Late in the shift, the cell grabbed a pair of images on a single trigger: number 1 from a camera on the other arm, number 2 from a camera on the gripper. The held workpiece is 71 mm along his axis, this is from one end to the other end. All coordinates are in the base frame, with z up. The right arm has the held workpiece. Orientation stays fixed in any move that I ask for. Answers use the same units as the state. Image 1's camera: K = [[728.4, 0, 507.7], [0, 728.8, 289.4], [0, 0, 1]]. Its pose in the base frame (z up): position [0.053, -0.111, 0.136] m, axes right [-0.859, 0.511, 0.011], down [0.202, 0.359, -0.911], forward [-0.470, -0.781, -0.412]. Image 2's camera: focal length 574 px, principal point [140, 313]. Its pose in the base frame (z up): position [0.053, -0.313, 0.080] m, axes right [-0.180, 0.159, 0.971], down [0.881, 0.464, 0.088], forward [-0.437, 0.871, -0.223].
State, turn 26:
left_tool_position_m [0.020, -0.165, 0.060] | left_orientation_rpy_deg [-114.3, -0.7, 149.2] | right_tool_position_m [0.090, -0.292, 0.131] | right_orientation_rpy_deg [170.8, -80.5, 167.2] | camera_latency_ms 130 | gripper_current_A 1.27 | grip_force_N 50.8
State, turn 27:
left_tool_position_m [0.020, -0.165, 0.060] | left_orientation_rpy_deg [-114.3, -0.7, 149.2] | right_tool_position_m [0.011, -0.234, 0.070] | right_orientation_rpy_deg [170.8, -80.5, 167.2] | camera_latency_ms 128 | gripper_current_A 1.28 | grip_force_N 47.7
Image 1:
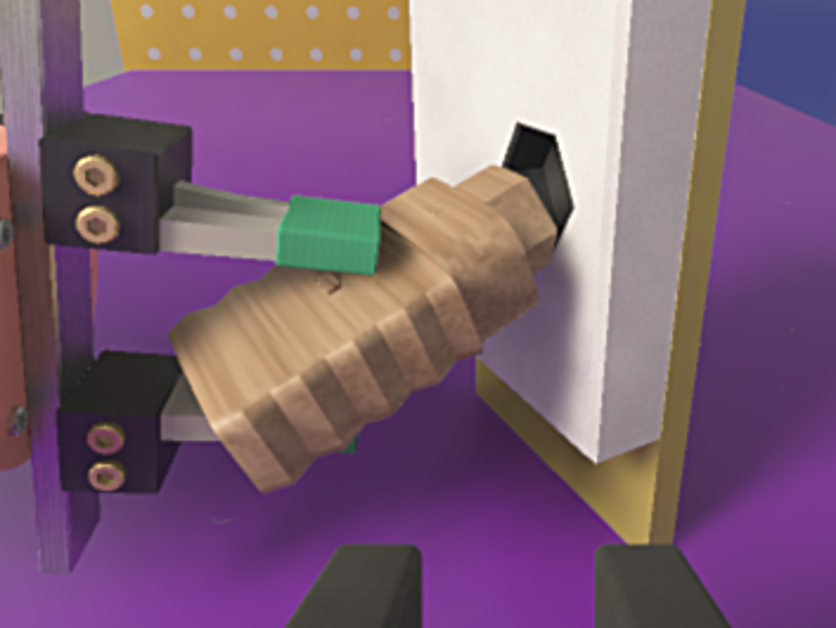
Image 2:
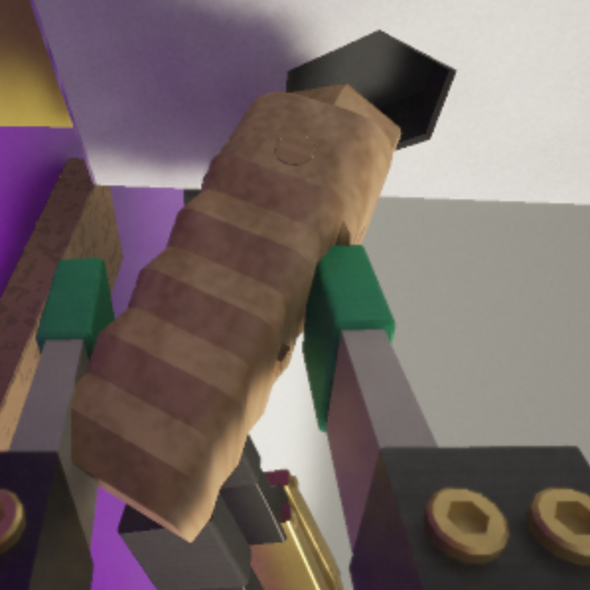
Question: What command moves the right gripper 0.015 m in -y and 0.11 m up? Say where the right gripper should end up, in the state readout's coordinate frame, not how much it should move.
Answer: [0.011, -0.249, 0.180]

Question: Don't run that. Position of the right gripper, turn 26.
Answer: [0.090, -0.292, 0.131]

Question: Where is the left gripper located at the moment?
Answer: [0.020, -0.165, 0.060]
